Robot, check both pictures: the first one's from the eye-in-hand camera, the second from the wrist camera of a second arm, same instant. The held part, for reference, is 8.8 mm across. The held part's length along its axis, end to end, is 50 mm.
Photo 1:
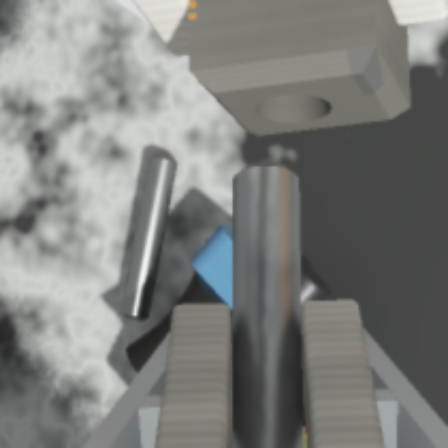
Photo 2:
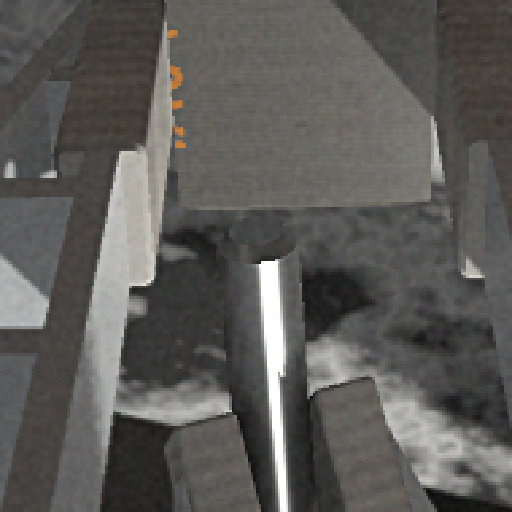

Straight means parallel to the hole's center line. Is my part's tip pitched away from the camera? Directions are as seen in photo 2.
Yes.
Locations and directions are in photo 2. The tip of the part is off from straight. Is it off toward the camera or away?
away
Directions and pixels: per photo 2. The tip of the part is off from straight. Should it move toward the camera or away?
toward
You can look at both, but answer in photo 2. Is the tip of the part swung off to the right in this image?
No.
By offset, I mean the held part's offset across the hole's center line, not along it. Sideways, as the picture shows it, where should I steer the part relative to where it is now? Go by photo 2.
Further right
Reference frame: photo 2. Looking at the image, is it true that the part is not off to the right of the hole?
Yes
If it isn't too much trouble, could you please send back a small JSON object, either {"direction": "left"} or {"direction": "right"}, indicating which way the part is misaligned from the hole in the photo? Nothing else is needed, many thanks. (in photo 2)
{"direction": "left"}
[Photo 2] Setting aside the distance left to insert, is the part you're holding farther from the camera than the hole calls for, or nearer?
Nearer
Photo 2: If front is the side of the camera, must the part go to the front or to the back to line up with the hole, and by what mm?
To the back, 1.1 mm.
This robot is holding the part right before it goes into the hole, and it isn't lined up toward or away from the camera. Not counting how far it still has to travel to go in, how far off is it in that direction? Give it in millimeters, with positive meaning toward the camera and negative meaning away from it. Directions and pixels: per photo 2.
+1.1 mm
